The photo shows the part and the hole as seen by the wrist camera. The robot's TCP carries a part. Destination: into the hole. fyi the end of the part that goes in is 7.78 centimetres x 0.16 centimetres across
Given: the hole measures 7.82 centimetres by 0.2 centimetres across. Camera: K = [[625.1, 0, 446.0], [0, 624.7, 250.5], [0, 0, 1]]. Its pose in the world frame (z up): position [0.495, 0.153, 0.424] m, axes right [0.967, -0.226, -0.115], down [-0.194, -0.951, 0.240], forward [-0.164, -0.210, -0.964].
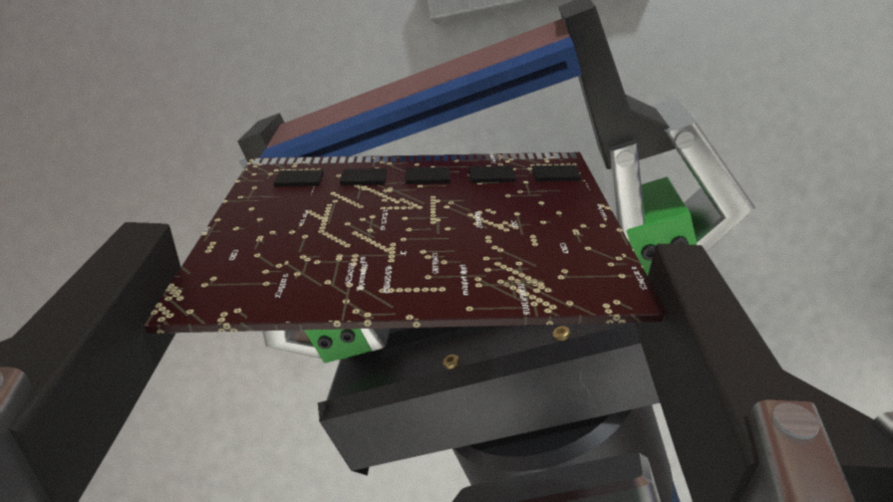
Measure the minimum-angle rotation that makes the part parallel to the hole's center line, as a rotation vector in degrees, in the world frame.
[3, -4, -1]

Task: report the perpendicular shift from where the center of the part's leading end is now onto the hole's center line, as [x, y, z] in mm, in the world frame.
[-0.3, 5.0, 2.0]

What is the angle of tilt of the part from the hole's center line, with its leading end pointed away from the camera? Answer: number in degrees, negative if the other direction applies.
5

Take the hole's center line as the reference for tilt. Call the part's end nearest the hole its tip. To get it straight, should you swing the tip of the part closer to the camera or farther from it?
closer

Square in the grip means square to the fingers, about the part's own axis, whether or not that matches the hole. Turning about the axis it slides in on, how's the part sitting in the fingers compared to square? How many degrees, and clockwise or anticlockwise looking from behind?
2 degrees anticlockwise

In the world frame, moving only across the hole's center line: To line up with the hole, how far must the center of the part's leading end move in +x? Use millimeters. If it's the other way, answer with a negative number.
-0.3

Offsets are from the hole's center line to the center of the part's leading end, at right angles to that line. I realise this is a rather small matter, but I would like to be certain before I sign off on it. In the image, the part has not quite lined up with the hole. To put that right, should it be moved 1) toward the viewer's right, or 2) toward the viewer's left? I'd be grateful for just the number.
2

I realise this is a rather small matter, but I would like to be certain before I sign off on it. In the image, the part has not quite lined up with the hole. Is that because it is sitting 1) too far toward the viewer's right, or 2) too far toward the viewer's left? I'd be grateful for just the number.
1

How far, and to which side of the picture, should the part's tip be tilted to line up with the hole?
2° to the right

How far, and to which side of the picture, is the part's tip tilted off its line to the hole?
2° to the left

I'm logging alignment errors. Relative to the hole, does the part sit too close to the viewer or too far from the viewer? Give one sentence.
It sits too far from the viewer.

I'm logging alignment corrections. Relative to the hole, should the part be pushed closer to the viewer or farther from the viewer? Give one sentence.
It should be pushed closer to the viewer.

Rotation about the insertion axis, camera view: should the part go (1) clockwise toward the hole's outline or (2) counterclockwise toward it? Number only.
2

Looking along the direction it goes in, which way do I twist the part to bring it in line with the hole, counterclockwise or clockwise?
Twist it 21° counterclockwise.

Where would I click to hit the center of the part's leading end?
(416, 158)

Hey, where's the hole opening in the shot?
(411, 119)

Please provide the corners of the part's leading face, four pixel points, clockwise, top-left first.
(258, 157), (572, 151), (572, 158), (259, 164)

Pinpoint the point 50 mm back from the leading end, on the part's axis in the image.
(410, 271)

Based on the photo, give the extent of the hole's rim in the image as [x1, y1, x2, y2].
[276, 62, 562, 170]

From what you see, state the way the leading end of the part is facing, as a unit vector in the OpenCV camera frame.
[-0.02, -0.51, 0.86]

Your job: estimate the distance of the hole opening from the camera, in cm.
15.8 cm

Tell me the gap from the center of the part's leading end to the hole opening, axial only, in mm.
10.4 mm

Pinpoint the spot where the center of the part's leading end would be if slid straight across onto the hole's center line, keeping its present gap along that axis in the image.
(408, 137)

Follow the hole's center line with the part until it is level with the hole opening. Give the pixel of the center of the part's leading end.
(419, 139)
